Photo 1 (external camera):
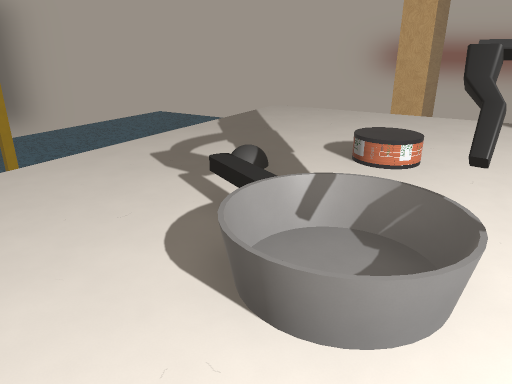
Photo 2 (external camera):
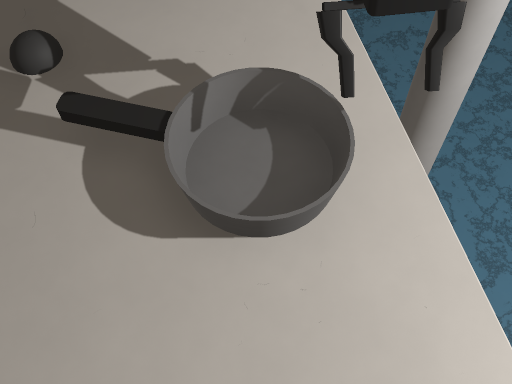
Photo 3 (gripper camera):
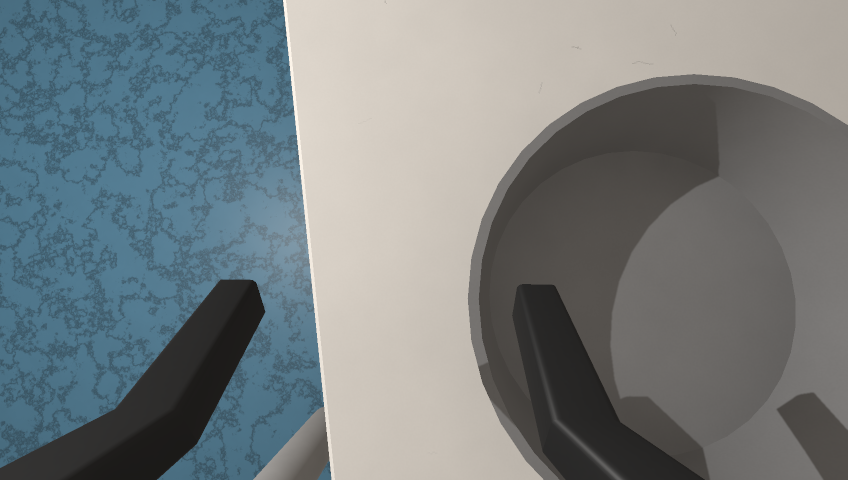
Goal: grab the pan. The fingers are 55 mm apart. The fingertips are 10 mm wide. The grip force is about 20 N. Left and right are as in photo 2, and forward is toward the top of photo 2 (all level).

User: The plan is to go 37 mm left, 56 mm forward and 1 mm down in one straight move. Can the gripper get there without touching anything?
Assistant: Yes
